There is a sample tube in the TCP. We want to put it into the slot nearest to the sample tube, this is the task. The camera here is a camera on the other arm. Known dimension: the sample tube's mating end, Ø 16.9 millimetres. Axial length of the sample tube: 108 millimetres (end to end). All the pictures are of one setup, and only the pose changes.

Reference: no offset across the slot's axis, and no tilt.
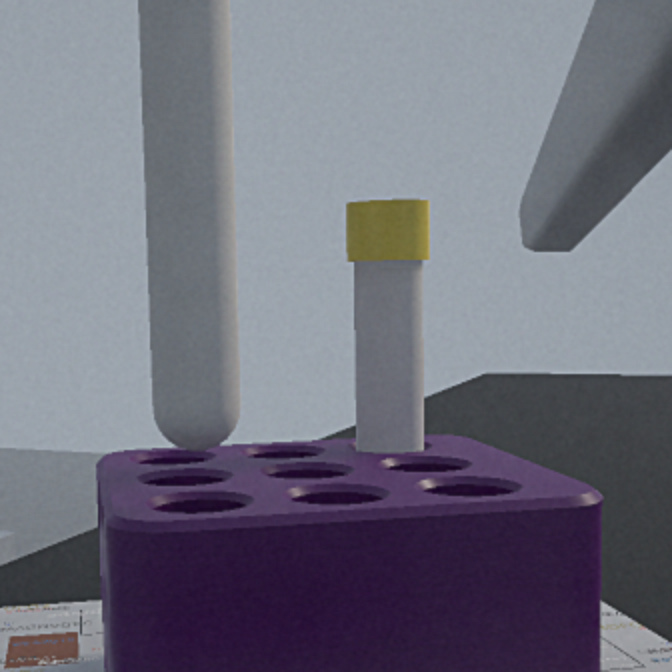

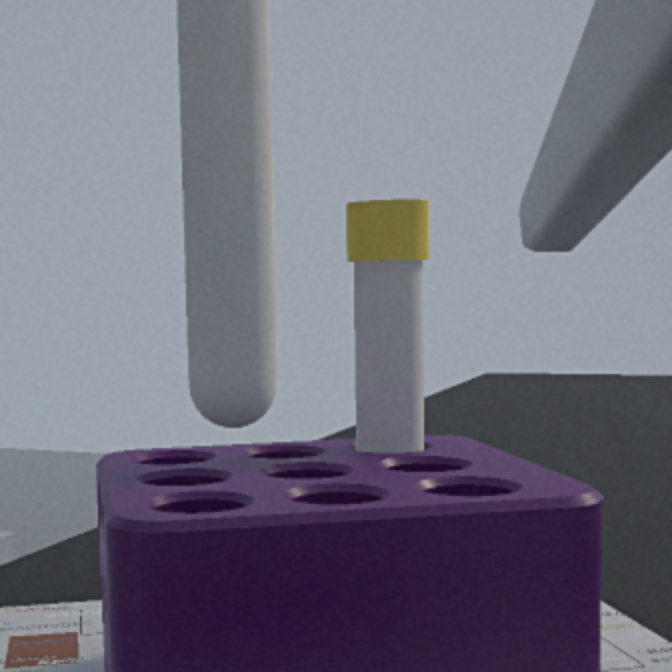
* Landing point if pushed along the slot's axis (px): [236, 501]
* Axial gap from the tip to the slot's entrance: 14.5 mm

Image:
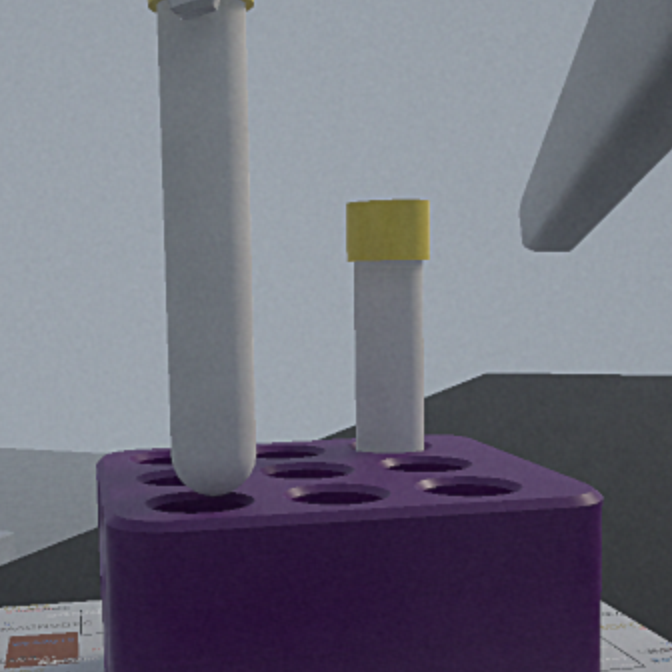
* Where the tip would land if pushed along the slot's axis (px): [214, 494]
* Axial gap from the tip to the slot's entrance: 0.2 mm

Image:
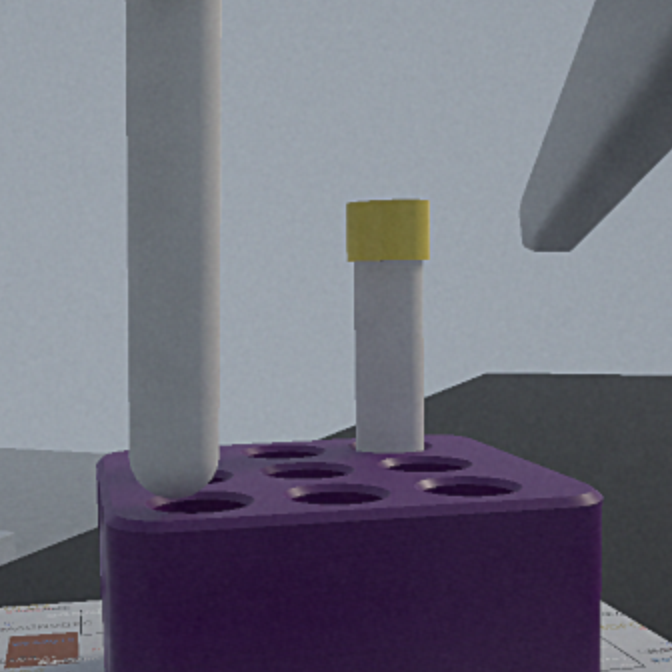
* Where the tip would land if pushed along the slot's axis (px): [174, 507]
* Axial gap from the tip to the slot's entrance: 2.1 mm

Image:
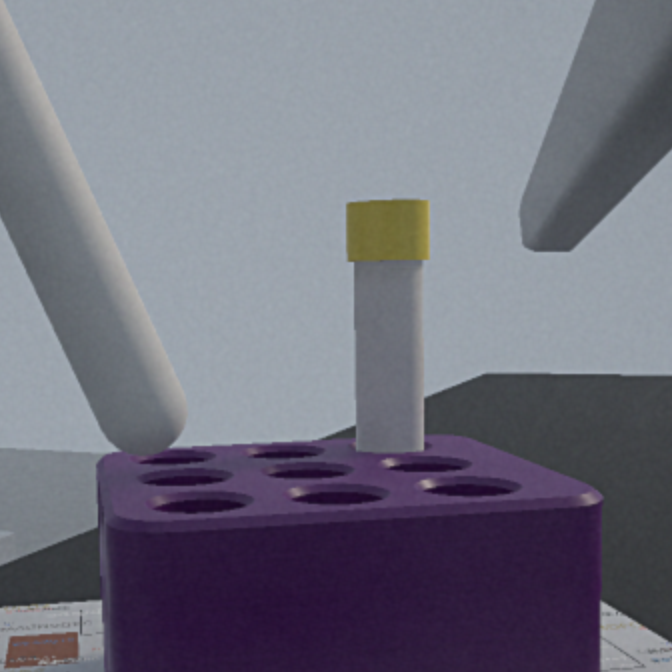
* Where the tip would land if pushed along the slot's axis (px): [163, 508]
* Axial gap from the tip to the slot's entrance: 11.1 mm

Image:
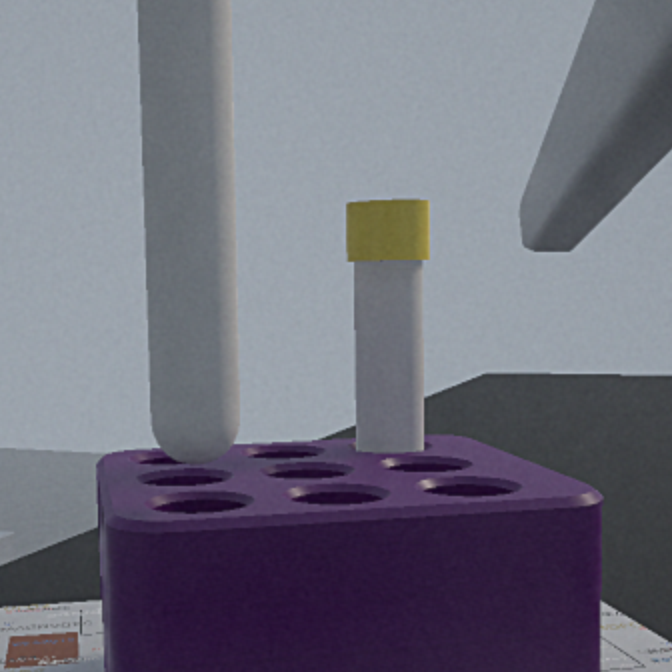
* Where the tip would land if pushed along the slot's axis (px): [198, 504]
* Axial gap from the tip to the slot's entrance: 8.1 mm

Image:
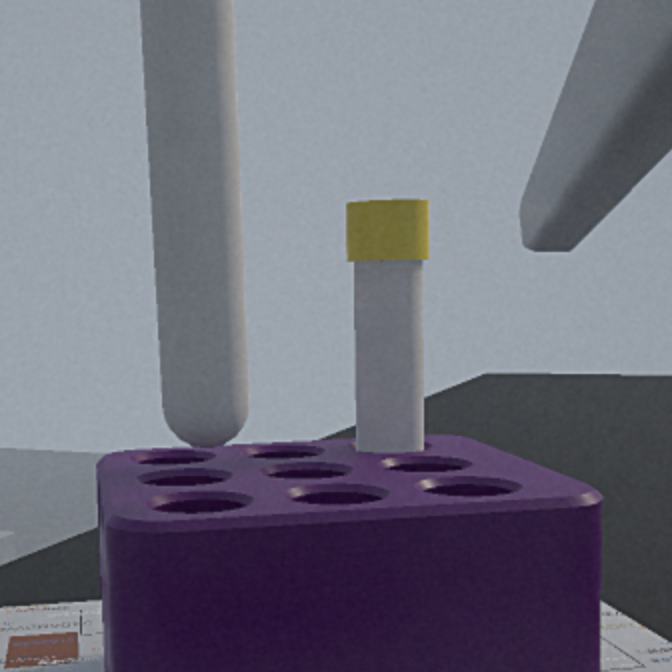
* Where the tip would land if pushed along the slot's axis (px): [209, 499]
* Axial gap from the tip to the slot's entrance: 10.4 mm

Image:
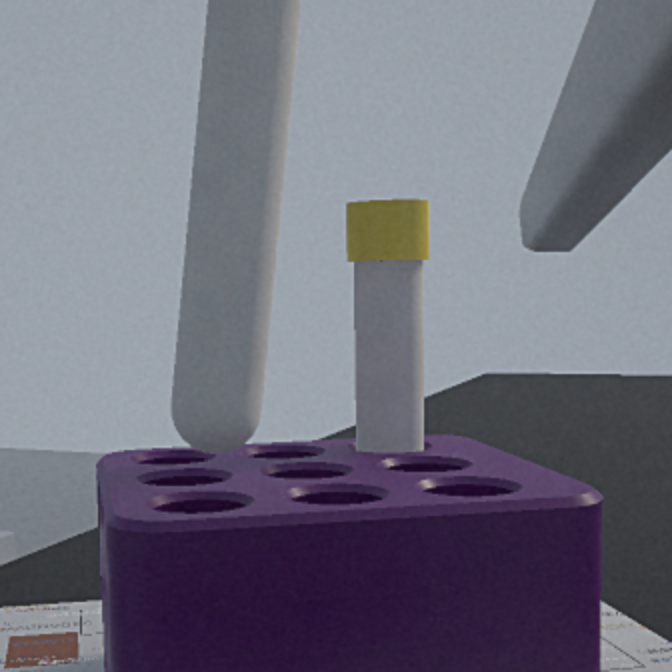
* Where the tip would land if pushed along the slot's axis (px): [213, 509]
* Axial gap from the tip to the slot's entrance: 10.7 mm
